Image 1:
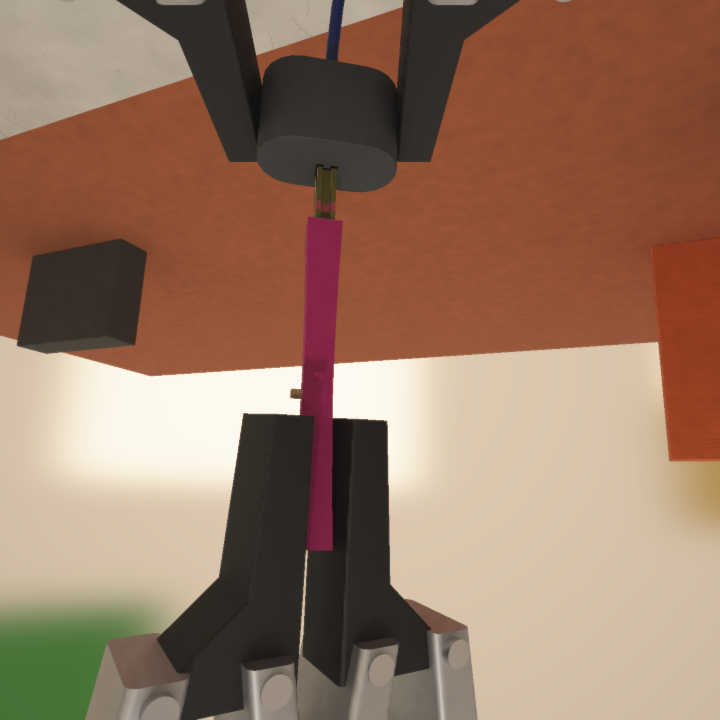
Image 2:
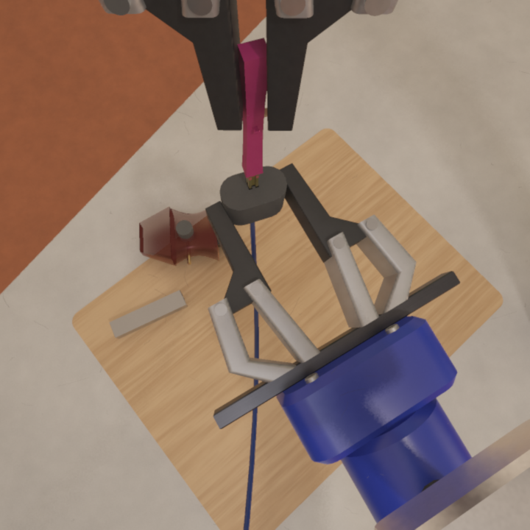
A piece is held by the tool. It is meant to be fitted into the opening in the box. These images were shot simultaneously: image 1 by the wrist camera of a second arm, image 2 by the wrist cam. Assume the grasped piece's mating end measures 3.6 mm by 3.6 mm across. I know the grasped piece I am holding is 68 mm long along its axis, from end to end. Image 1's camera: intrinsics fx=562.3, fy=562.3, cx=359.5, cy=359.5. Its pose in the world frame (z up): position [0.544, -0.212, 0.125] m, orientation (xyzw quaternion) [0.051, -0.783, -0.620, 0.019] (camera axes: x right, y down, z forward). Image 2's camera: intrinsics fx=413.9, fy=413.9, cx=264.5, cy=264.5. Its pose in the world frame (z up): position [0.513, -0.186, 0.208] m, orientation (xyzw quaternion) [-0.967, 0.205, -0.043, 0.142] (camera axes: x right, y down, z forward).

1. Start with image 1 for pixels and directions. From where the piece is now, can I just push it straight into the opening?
Yes. It's lined up and straight, so push it straight in.

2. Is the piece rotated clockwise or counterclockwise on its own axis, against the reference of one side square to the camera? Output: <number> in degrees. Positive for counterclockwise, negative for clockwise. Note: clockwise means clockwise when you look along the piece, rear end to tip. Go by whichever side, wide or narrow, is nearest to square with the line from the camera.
-6.6

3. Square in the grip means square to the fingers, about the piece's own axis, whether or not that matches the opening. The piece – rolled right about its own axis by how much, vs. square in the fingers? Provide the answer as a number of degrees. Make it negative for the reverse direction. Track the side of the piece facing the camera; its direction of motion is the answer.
-20.0
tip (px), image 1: (326, 172)
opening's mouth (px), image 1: (325, 171)
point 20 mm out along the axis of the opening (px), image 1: (321, 268)
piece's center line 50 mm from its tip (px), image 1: (314, 436)
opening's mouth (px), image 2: (252, 183)
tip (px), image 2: (252, 183)
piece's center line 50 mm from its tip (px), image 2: (253, 100)
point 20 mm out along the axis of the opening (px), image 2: (252, 157)
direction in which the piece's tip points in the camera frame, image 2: [-0.04, 0.25, 0.97]
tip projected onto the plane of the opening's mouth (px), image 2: (252, 183)
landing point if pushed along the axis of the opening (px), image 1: (326, 172)

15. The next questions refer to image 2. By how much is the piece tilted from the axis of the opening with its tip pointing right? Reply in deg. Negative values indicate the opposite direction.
0.0

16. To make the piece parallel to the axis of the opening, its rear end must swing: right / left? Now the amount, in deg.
0.0 degrees
